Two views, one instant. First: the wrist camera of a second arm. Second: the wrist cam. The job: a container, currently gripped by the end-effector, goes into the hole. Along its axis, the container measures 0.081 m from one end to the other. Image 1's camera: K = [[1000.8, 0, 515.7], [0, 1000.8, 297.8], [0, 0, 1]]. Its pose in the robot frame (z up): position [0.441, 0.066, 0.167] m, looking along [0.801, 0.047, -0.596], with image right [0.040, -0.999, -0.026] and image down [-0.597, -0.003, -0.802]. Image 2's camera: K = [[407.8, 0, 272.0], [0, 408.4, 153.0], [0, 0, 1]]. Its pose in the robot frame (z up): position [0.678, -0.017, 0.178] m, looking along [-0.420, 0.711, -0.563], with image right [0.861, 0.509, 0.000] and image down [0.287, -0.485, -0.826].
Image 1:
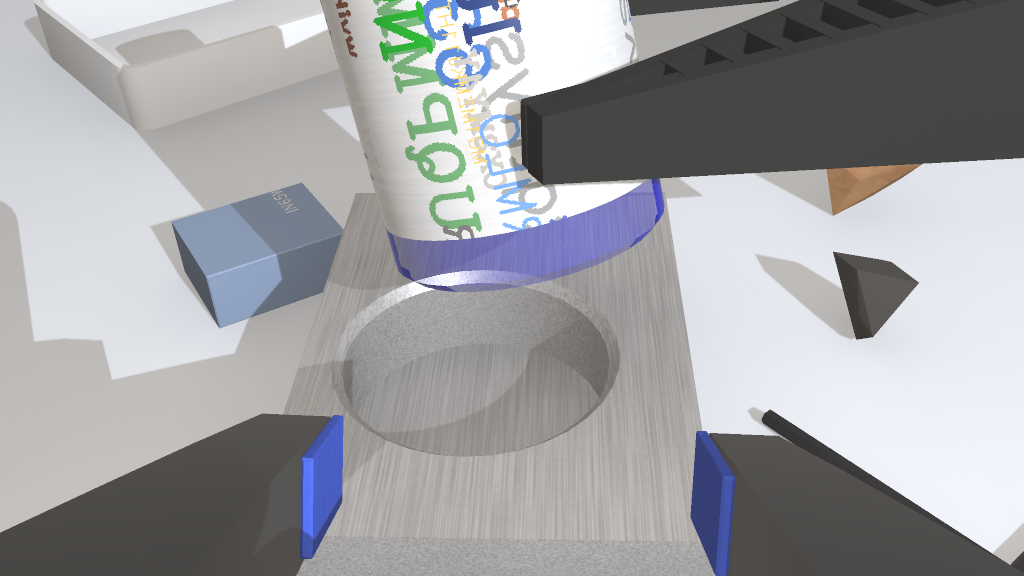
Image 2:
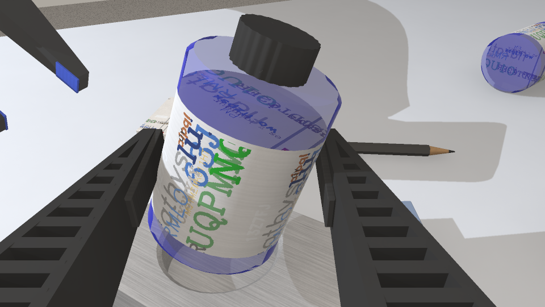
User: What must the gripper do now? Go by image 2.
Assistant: Swing the container's back end 19.0° left, pivoting on its bottom. Shift the container 2.3 mm right and 12.8 mm to the far side. Then push it straight in.

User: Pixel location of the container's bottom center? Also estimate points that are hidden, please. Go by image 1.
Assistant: (531, 240)

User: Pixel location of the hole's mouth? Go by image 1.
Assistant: (475, 352)

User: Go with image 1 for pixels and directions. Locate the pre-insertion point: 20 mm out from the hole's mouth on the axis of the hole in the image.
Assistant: (470, 269)

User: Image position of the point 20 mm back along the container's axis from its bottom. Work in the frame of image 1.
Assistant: (507, 138)

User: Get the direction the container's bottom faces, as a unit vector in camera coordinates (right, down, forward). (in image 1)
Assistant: [0.22, 0.91, 0.35]

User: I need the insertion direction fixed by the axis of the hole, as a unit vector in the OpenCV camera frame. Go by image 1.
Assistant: [0.03, 0.80, 0.60]

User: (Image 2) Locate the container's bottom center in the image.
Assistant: (213, 225)

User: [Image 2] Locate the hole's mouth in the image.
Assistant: (220, 240)

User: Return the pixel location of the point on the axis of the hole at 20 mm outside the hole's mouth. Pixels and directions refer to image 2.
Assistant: (217, 207)

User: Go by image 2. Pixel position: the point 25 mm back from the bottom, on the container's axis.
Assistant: (230, 176)

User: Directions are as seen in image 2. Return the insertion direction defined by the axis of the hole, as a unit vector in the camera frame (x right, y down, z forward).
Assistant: [0.00, 0.83, 0.56]

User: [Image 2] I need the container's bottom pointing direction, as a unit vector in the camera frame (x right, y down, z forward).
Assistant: [-0.32, 0.81, 0.49]

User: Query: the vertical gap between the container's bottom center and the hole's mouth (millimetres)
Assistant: 21.9

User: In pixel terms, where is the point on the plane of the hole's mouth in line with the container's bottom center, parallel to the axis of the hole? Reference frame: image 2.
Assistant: (217, 263)

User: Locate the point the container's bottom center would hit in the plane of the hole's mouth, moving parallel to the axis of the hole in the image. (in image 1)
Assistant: (532, 331)
